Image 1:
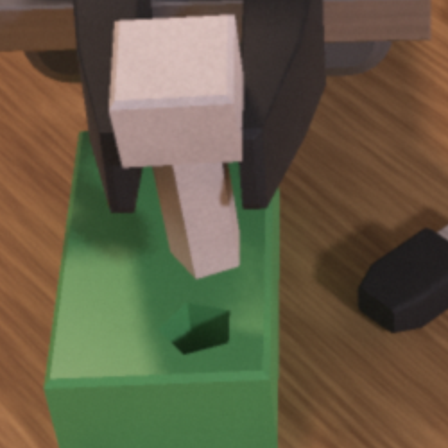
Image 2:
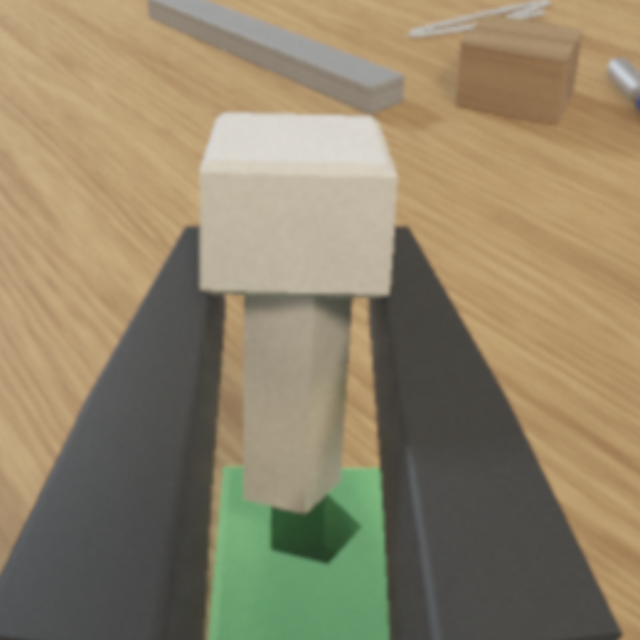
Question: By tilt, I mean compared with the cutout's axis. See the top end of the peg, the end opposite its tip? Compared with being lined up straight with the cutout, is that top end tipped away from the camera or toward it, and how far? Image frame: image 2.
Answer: Away from the camera, 9 degrees.
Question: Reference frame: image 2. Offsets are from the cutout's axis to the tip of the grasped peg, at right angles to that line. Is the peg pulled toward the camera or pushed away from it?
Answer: pulled
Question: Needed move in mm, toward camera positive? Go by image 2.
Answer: -4 mm
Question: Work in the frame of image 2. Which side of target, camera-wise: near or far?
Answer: Near.
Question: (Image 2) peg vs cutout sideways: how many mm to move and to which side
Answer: 3 mm, right
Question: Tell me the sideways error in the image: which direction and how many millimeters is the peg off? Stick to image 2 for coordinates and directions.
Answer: Left, 3 mm
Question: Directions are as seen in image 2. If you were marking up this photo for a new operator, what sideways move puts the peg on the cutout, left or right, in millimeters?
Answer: Right, 3 mm
